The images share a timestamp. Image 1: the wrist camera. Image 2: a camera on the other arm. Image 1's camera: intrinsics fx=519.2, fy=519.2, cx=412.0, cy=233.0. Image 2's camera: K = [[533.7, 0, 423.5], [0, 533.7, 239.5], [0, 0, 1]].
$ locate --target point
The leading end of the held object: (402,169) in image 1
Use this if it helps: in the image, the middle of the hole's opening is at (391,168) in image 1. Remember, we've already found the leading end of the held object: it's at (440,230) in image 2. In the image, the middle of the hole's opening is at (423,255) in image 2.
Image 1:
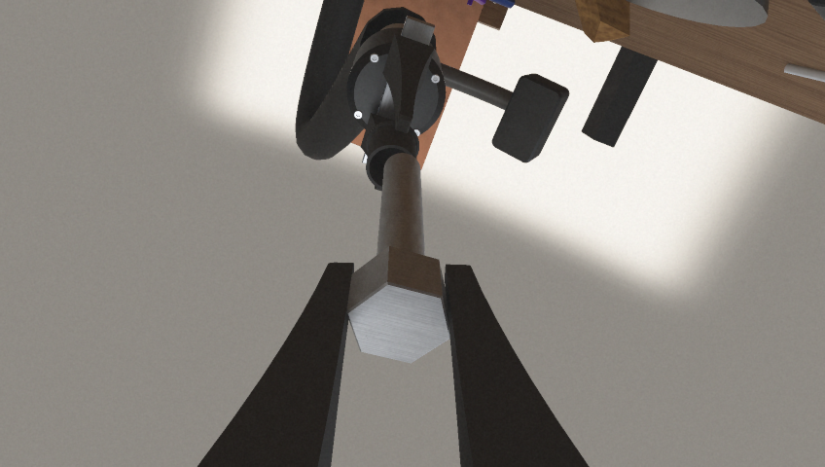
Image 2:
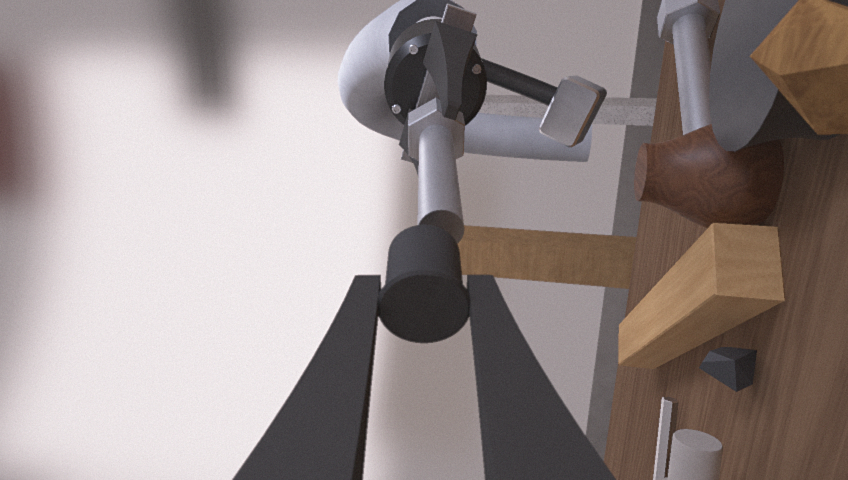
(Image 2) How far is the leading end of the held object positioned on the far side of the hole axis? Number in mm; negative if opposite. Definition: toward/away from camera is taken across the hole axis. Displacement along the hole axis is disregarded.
-2.9

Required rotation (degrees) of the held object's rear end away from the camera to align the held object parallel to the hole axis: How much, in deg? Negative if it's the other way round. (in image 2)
0.0
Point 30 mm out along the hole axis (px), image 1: (389,203)
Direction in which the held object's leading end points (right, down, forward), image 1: [-0.01, -0.53, 0.85]
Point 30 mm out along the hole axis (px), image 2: (424,207)
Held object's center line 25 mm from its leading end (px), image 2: (439,193)
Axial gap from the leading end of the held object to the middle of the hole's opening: 9.5 mm
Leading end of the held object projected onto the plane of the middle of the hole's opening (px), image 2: (441,246)
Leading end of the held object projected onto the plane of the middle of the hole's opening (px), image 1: (402,159)
